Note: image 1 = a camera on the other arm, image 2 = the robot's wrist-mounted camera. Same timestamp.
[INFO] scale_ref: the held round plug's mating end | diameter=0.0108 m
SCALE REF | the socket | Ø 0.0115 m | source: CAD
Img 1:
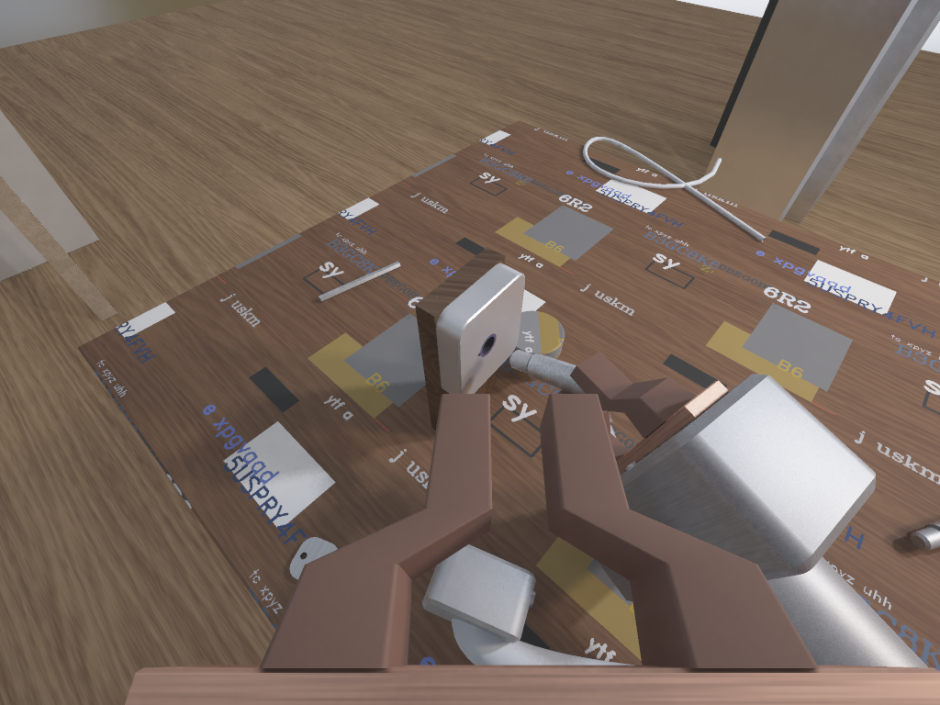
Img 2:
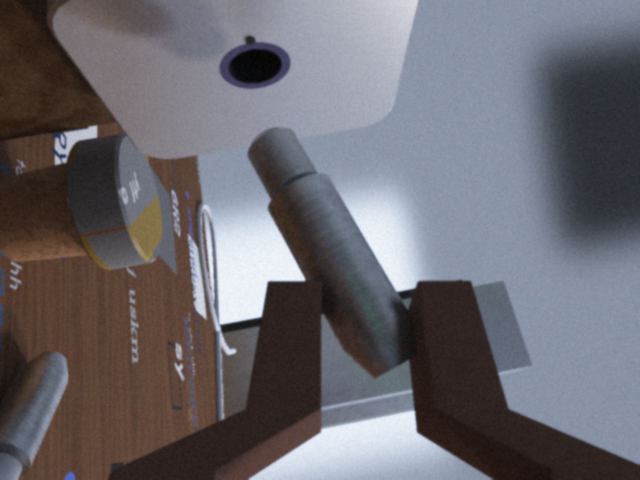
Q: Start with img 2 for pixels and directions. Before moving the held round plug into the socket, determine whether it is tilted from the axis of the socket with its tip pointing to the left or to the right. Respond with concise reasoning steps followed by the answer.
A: Tip at (267, 139)
50 mm back along its center line: (391, 359)
If it were straight, that would be at (311, 389)
The difference has a component of 84.5 px to the right
At about 5.65 px/mm, that's 84.5 / 5.65 = 15.0 mm
Its back end leans asin(15.0 / 50) = 17° that way, so its tip points to the left
Answer: Left

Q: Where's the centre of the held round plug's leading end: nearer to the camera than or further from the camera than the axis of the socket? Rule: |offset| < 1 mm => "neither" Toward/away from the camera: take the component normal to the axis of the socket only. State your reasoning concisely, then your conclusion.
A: Img 2: tip at (267, 139), socket at (255, 66)
Img 1: tip at (513, 358), socket at (488, 345)
Let g be the gap along the axis, d the offset away from img 2's camera, and s the offset to the right in img 2
s ≈ 0.0 mm
In img 2 it looks 14.2 mm out along the axis: 0.8 g + 0.61 d = 14.2
In img 1 it looks -1.1 mm across the axis (down is positive): -0.81 d - 0.58 s = -1.1
Solving: g = 16.7 mm, d = 1.4 mm
Answer: Further
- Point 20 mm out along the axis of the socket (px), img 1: (517, 362)
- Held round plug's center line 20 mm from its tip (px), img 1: (544, 368)
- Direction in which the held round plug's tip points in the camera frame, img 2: [-0.47, -0.84, 0.28]
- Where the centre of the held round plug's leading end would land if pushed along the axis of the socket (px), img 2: (255, 70)
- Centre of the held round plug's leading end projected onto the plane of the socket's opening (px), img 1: (489, 344)

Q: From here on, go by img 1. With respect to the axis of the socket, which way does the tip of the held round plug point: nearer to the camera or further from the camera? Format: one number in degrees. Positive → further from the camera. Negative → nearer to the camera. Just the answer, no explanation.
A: 15

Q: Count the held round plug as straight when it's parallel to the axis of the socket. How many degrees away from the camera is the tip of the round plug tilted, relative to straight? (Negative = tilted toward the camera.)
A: 15°
